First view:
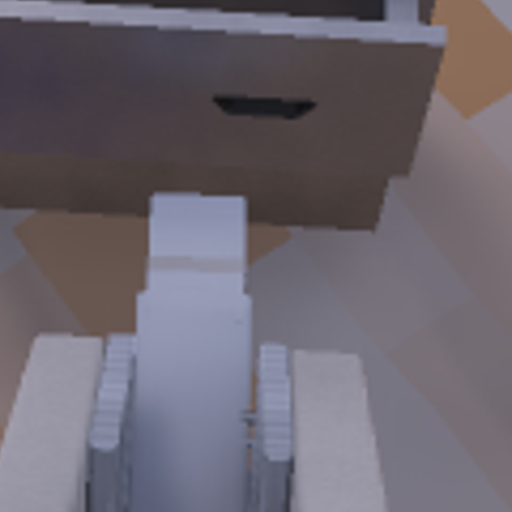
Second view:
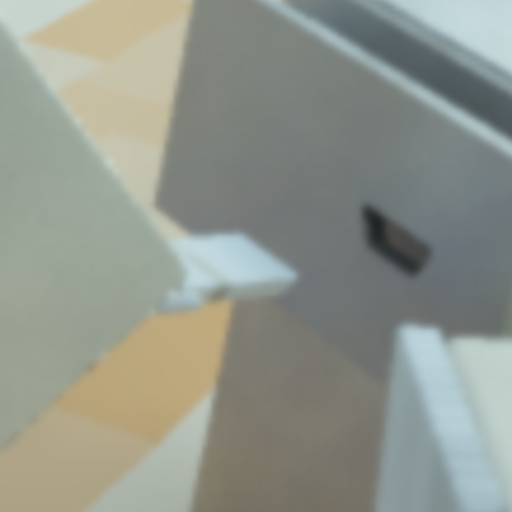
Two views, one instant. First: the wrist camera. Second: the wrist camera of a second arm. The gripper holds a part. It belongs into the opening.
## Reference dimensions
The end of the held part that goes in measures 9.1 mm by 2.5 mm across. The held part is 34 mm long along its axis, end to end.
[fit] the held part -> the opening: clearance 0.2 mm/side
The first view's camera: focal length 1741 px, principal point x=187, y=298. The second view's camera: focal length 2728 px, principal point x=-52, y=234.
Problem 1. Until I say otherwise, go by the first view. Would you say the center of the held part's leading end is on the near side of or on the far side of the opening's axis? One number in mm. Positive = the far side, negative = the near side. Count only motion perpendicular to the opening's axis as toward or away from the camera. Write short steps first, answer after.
The first view: tip at x=198, y=200, opening at x=263, y=107
The second view: tip at x=266, y=266, opening at x=393, y=243
Let g be the gap along the axis, d the offset away from the first view's camera, and s the offset to the right in the first view
s ≈ -5.8 mm
In the first view it looks 9.2 mm out along the axis: 0.86 g + 0.52 d + 0.01 s = 9.2
In the second view it looks 1.4 mm across the axis (down is positive): 0.91 d + 0.42 s = 1.4
Solving: g = 8.2 mm, d = 4.2 mm
So: 4.2

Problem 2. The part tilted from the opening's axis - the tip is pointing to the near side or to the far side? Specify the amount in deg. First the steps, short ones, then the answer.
If it were straight, the part would be seen about 62° from end-on
It's seen about 64° from end-on
Its back end leans 64 - 62 = 2° to the far side, so its tip points to the near side
So: near side, 2°

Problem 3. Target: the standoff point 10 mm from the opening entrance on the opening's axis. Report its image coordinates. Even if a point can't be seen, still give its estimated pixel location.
x=259, y=199

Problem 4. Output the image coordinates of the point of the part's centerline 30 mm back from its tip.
x=187, y=500

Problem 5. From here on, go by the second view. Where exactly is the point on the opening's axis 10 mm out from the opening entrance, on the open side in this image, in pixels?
x=295, y=248

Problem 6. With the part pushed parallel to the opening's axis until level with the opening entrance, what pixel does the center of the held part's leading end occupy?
x=345, y=262

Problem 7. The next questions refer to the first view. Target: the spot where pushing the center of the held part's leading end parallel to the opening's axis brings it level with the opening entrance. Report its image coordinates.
x=203, y=126
